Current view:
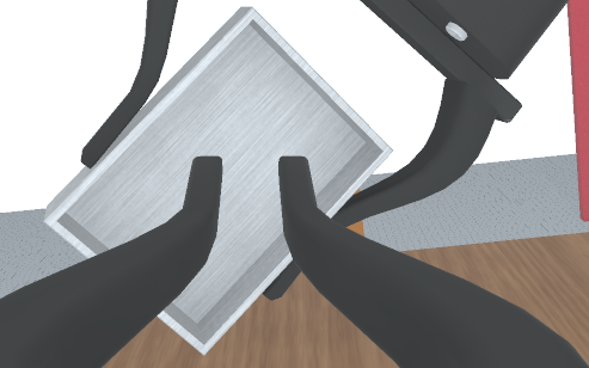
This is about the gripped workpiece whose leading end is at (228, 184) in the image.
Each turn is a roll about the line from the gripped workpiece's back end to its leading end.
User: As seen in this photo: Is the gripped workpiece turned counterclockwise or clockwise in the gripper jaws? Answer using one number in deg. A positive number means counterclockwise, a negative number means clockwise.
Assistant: -5
